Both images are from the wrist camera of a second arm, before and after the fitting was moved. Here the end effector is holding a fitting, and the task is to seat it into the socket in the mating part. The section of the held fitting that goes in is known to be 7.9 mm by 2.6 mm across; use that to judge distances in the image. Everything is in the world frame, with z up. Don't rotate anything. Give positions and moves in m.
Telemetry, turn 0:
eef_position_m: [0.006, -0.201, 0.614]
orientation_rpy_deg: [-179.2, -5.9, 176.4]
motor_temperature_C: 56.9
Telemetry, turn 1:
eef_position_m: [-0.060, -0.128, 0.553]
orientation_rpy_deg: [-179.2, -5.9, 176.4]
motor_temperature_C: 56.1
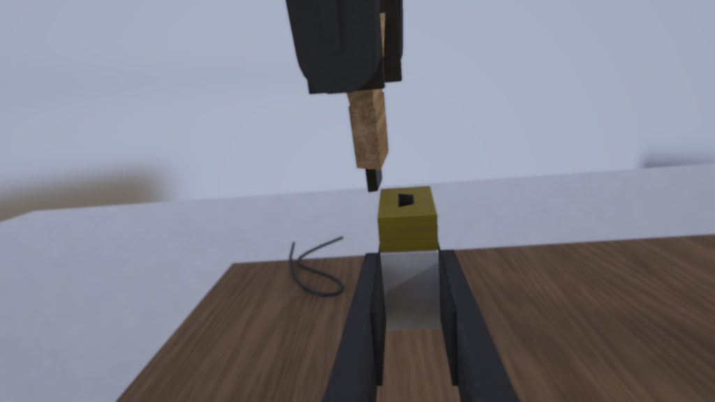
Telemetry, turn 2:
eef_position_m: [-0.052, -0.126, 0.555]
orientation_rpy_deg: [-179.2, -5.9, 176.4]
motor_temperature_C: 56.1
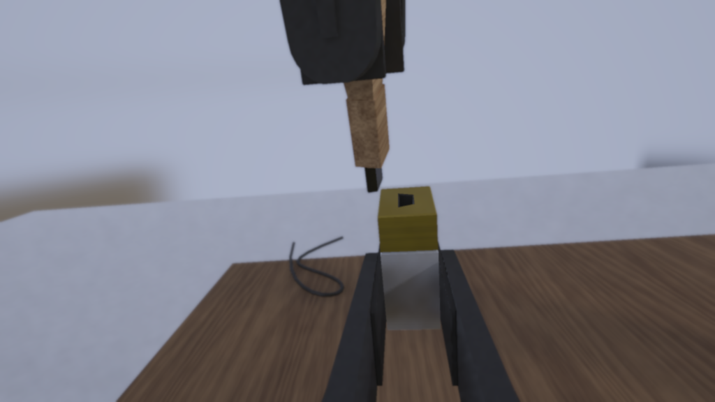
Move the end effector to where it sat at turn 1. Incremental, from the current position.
[-0.008, -0.002, -0.002]
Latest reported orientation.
[-179.2, -5.9, 176.4]
